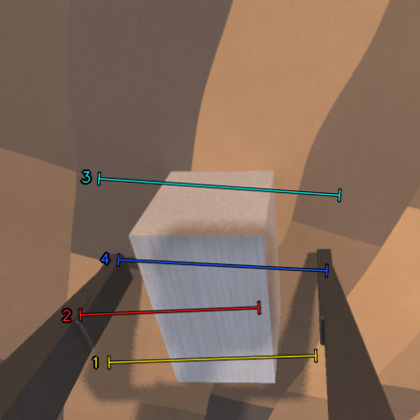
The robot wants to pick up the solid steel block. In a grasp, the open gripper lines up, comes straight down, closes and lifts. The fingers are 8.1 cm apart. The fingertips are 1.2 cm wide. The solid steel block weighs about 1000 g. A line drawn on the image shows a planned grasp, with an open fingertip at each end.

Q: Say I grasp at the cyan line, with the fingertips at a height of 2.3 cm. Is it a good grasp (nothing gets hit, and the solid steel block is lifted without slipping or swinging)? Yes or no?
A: No
